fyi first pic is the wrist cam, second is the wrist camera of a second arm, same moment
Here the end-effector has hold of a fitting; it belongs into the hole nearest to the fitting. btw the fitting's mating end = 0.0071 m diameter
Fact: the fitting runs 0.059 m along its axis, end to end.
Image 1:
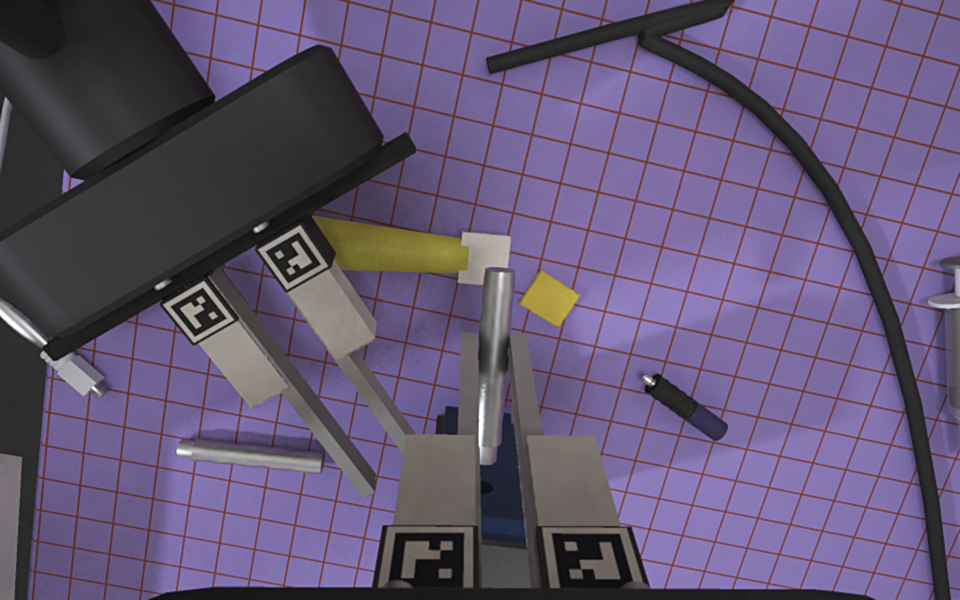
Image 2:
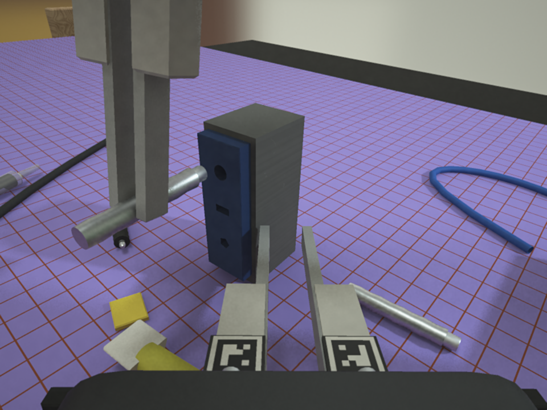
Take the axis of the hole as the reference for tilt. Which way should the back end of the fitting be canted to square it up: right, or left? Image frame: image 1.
It should be canted right.
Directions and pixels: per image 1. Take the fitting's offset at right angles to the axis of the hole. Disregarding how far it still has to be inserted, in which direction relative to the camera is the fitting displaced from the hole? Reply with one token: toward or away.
toward
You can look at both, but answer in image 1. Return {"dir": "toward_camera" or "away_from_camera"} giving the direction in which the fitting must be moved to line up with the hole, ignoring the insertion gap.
{"dir": "away_from_camera"}
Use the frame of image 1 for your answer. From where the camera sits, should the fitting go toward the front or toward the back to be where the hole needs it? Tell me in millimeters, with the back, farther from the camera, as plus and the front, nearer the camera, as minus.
+5.2 mm
